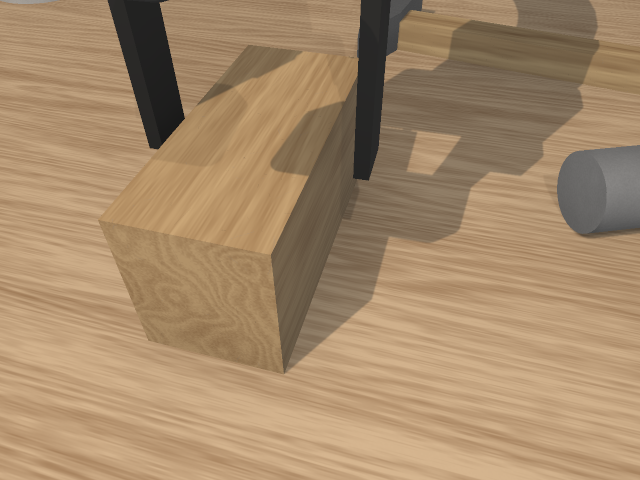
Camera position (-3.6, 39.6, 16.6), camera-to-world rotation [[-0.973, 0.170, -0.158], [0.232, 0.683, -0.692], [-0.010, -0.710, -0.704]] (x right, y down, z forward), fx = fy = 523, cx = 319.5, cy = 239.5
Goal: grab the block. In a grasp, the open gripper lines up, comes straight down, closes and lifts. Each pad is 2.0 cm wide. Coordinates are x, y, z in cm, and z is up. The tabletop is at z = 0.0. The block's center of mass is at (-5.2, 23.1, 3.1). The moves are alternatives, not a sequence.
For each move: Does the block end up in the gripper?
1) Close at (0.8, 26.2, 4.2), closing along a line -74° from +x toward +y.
No
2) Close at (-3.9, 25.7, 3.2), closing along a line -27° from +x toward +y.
Yes
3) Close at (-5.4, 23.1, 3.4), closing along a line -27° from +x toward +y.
Yes
